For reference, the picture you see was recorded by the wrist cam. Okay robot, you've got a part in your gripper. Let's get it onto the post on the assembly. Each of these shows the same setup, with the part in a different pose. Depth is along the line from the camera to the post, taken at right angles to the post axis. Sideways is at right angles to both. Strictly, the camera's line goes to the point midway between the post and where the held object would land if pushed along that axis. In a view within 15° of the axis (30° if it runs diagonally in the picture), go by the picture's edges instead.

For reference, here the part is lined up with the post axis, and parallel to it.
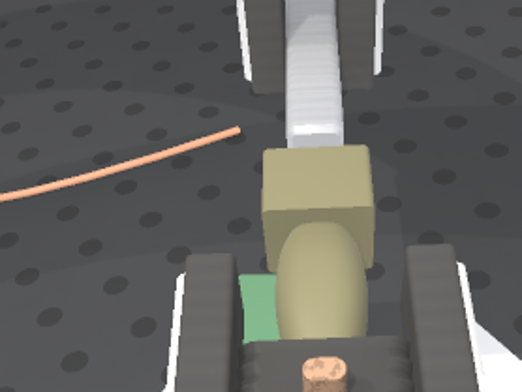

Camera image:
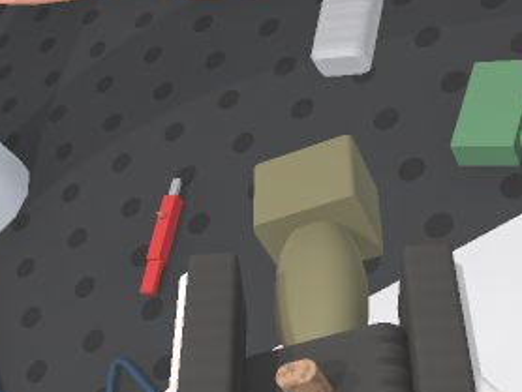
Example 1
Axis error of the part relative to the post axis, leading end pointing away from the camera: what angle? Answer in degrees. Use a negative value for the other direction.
21

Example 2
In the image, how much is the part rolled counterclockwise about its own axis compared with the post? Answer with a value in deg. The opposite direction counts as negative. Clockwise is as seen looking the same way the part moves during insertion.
3

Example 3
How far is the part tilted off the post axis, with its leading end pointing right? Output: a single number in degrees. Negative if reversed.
-9

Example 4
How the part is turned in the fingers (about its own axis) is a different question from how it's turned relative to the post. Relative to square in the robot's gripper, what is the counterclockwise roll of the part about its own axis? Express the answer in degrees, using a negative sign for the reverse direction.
20

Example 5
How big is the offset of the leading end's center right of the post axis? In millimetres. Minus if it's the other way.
0.0
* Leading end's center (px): (317, 178)
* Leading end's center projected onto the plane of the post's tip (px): (339, 66)

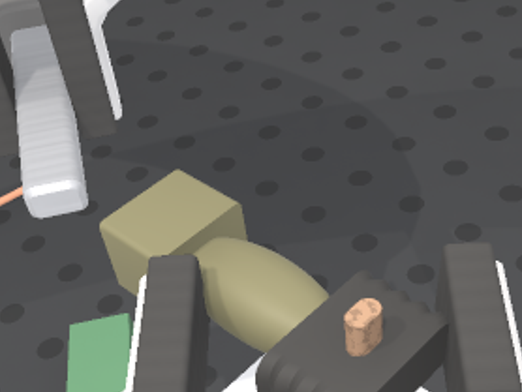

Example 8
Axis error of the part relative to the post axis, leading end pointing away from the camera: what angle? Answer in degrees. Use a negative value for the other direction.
9

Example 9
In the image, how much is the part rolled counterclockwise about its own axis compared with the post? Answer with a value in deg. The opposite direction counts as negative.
0

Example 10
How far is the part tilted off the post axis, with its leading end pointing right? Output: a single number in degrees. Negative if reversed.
-32

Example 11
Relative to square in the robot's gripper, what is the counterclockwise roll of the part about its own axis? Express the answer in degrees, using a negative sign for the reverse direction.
3

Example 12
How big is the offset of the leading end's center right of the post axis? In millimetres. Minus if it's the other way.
12.2
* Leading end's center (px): (148, 227)
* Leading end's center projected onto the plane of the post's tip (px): (140, 188)

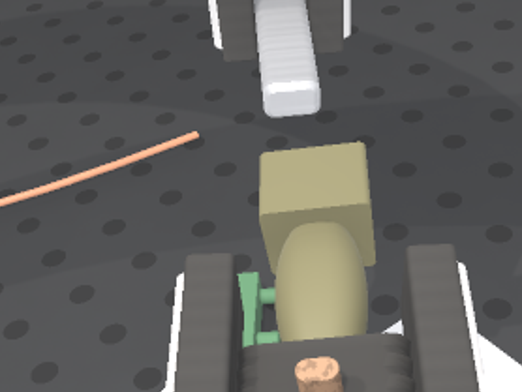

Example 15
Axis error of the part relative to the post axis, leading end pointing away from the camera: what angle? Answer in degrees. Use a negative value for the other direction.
0

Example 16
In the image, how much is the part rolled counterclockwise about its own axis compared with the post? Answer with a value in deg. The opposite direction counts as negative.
5

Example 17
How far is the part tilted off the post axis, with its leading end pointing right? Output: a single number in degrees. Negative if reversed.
4

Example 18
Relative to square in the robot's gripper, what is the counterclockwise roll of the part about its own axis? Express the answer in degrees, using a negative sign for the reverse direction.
5

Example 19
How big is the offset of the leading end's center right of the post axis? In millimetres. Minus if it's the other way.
2.0
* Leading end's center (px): (316, 178)
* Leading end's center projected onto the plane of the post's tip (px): (308, 123)

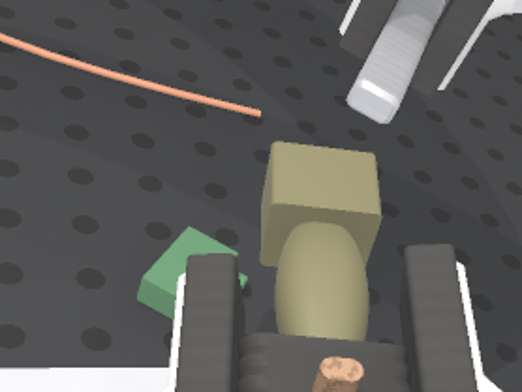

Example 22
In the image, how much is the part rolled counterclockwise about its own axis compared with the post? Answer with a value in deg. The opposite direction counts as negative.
12

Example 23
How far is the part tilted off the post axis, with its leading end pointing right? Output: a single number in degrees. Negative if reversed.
-20

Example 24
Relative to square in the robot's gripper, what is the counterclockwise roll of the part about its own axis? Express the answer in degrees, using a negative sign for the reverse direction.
-12

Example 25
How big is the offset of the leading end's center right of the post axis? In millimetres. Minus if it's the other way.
-2.5
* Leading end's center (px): (316, 178)
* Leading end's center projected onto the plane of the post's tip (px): (366, 81)

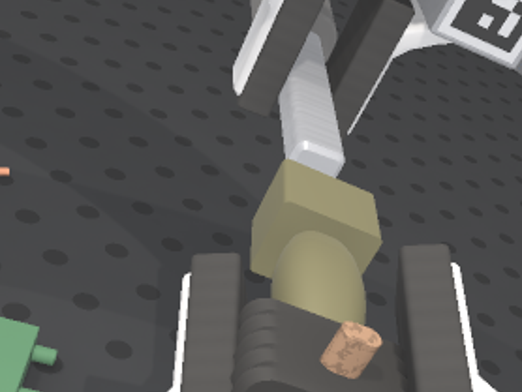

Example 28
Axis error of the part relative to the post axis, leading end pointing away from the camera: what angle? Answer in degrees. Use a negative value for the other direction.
7

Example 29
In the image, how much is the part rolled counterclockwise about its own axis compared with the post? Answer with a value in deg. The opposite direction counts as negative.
-1

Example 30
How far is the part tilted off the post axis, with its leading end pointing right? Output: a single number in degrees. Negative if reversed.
2

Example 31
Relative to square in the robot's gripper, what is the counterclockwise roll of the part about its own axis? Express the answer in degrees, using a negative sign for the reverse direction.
-28

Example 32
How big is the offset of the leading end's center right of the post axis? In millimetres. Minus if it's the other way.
-1.5
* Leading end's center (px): (312, 209)
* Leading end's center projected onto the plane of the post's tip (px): (306, 168)

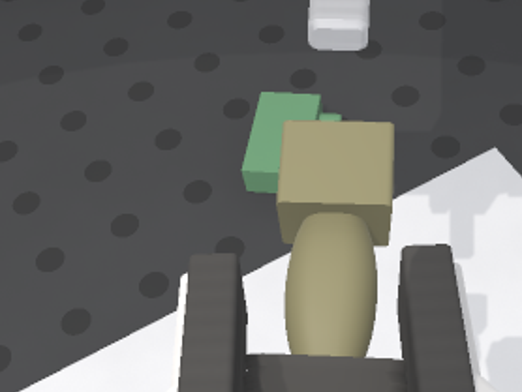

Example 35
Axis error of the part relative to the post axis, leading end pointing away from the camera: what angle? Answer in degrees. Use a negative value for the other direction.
-4

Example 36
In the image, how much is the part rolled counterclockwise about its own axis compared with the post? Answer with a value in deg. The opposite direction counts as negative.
1

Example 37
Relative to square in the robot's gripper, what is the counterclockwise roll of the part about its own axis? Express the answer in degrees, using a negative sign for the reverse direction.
1

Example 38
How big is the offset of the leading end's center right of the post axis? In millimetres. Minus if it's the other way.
1.0
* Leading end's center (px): (339, 145)
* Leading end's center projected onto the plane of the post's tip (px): (344, 53)

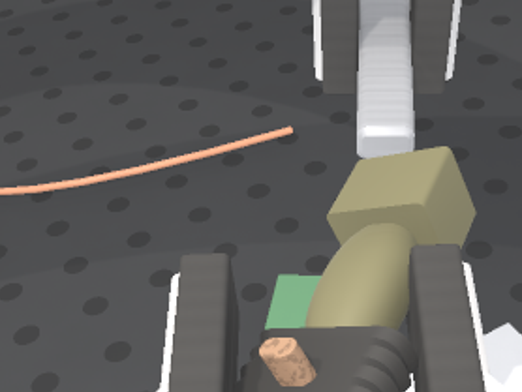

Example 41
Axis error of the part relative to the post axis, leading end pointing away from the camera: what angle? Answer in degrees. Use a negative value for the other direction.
3

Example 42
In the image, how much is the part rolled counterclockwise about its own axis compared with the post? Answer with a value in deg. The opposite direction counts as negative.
25

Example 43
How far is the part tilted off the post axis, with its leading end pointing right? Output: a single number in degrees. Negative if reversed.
19

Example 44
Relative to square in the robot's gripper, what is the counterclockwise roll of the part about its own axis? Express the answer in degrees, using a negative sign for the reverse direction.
25

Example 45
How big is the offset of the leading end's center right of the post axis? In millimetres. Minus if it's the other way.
4.4
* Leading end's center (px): (416, 186)
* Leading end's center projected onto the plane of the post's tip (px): (415, 149)
